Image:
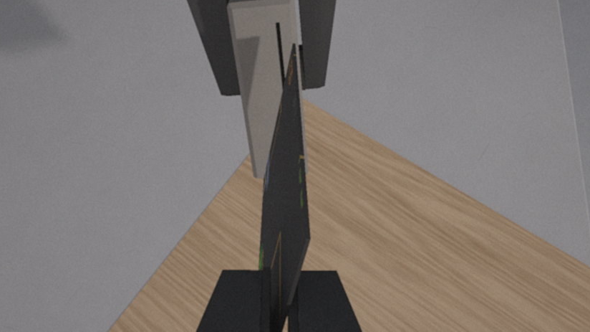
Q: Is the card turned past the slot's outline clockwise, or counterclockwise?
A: clockwise

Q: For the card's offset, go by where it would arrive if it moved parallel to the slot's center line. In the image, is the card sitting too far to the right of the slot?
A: No

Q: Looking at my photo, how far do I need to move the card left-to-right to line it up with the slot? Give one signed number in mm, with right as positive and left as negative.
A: +2.4 mm

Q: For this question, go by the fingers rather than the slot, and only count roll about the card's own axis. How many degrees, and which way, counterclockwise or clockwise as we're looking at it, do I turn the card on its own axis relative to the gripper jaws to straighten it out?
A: 11 degrees counterclockwise

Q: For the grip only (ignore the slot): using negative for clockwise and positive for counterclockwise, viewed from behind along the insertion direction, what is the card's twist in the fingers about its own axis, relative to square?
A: -11°

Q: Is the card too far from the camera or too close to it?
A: Too far from the camera, by 2.4 mm.
